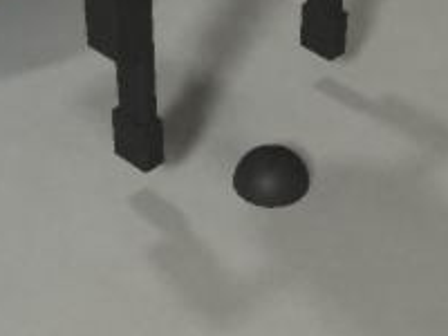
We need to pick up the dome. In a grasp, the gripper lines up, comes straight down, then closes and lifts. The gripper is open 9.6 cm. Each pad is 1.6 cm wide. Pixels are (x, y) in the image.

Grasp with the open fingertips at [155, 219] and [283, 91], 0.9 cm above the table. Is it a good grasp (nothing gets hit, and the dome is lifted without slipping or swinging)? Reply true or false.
false
